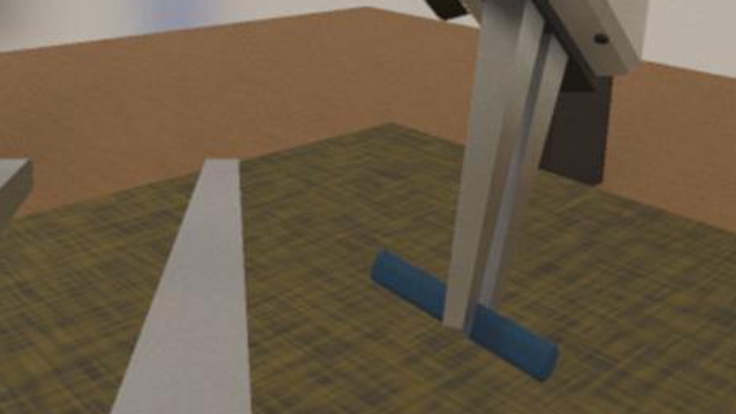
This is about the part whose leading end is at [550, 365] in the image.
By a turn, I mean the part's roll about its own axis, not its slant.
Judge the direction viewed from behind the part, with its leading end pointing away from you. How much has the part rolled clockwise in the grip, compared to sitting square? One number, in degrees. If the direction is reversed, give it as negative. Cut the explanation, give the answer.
18
